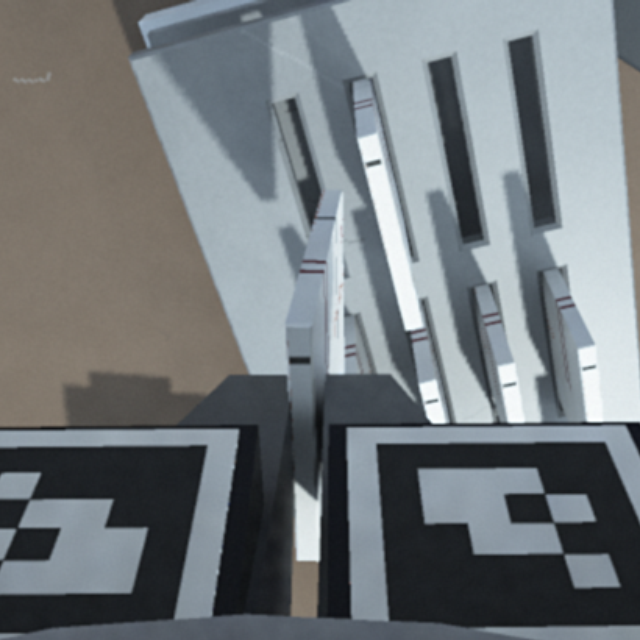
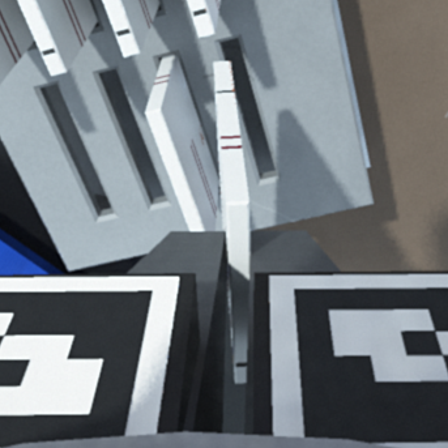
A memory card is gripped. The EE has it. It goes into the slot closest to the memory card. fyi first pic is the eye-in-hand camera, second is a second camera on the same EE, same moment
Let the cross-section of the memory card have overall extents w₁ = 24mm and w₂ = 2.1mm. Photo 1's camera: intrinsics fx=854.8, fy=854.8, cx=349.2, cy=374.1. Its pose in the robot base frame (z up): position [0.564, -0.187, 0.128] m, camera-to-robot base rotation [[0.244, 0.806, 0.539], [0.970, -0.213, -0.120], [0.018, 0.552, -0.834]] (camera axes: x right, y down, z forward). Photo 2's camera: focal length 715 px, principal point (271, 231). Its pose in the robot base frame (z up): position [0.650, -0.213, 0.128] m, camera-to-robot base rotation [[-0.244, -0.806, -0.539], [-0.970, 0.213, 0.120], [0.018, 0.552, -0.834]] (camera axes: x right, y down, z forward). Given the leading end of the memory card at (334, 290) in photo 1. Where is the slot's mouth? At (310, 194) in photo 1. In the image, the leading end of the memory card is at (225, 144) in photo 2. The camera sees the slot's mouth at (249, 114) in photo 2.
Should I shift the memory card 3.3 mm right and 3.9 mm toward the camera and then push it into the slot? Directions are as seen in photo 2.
No. That move goes the wrong way. Swing the memory card's back end 5 deg left and 3 deg toward the camera, pivoting on its leading end. Turn it 14 deg counterclockwise, as seen from its back end. Move the memory card 3.3 mm right and 3.9 mm away from the camera. Then slide it straight in.
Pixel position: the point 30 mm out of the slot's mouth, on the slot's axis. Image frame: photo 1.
(304, 305)
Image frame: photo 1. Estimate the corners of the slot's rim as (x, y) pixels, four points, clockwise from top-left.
(271, 104), (294, 98), (344, 274), (323, 279)
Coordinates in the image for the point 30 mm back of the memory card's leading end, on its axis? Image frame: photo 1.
(306, 439)
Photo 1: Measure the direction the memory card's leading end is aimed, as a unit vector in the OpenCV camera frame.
[0.06, -0.51, 0.86]
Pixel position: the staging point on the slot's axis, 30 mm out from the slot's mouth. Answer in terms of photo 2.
(248, 213)
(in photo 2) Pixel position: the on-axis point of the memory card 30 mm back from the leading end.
(240, 289)
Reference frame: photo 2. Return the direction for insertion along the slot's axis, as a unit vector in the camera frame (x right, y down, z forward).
[-0.02, -0.55, 0.83]
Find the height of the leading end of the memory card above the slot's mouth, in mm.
18.9 mm
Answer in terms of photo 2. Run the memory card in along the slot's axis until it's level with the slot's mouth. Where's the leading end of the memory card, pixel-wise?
(230, 90)
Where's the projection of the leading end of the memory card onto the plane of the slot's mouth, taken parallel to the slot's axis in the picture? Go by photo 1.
(333, 223)
